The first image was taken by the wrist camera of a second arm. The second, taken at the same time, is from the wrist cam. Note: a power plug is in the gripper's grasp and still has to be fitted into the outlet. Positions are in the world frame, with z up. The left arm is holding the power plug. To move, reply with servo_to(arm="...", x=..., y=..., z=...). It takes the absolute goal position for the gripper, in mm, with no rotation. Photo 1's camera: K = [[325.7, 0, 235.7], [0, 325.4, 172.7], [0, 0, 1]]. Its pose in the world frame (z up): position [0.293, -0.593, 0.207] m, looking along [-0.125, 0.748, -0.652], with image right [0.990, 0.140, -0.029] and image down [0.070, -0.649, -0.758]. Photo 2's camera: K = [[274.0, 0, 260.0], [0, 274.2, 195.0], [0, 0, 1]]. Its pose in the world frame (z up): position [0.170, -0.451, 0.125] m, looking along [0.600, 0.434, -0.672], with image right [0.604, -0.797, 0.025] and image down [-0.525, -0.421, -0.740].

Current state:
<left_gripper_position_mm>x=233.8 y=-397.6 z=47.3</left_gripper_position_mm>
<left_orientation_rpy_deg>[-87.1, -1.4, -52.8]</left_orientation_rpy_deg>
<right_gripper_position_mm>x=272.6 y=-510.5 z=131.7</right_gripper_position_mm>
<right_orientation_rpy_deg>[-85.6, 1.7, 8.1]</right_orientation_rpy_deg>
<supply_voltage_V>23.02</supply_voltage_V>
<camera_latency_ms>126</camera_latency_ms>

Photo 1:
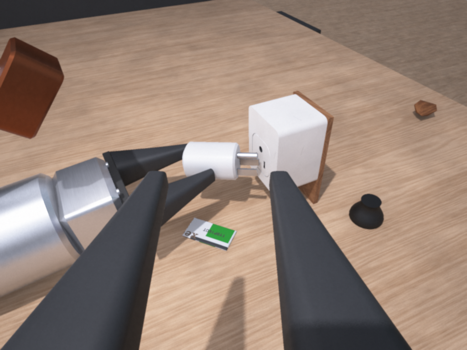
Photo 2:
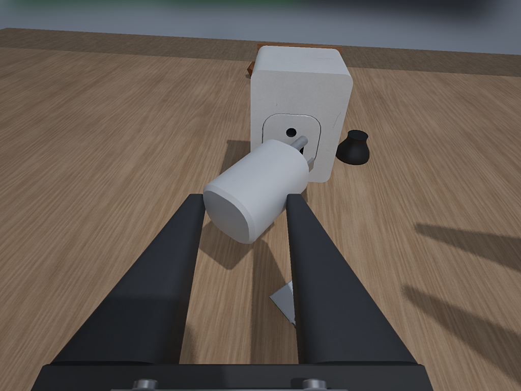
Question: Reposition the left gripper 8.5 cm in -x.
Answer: servo_to(arm="left", x=148.8, y=-397.6, z=47.3)
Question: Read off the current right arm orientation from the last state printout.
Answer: [-85.6, 1.7, 8.1]
